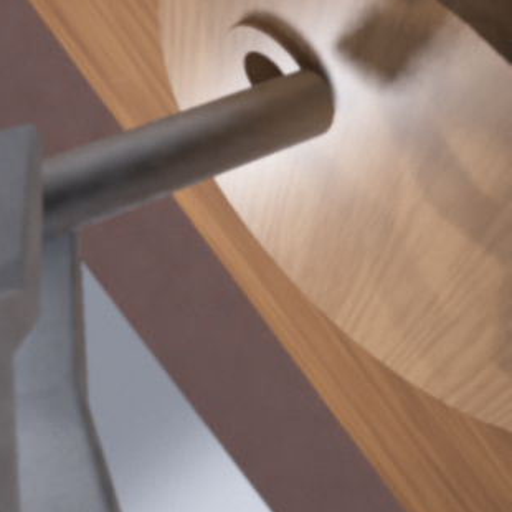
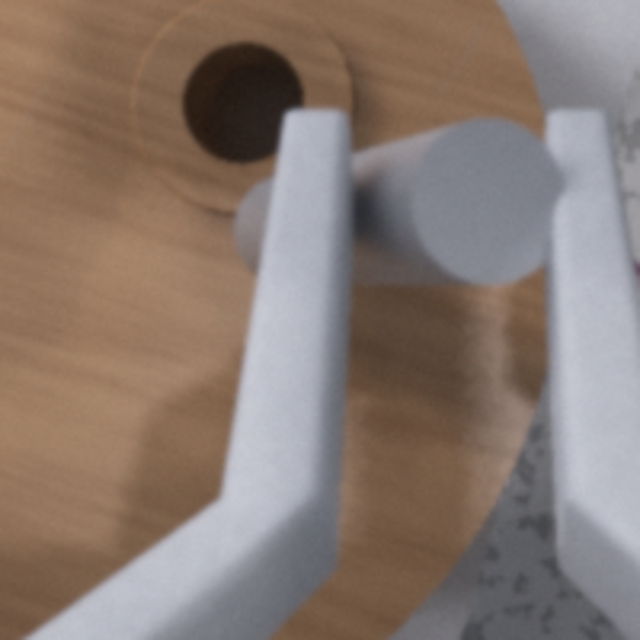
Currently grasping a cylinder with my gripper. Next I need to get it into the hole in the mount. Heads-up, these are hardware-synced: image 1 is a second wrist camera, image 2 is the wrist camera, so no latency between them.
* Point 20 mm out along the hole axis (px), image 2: [217, 82]

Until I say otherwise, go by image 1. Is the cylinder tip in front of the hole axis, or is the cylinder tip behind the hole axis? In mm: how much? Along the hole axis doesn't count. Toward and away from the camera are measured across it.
12.8 mm in front
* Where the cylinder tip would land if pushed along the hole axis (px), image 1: [323, 92]

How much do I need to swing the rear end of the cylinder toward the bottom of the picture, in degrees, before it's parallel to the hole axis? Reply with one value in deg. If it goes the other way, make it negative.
12
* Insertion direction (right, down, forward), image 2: [0.00, 0.18, 0.98]
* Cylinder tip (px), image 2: [288, 229]
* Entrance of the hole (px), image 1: [268, 82]

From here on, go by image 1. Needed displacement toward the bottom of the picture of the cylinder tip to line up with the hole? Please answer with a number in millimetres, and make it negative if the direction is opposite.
-6.6

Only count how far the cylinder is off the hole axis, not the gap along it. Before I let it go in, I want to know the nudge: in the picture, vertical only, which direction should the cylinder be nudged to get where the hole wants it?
Up
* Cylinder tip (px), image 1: [308, 103]
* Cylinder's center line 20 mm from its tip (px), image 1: [207, 140]
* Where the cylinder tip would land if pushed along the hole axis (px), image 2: [290, 230]
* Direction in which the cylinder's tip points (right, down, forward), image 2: [-0.31, 0.18, 0.93]
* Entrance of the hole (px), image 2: [243, 102]
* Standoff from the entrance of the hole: 3.1 mm
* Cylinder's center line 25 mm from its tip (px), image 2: [350, 220]

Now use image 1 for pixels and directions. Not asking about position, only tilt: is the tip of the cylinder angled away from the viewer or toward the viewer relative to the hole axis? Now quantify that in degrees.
13° away
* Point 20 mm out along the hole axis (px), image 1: [179, 145]
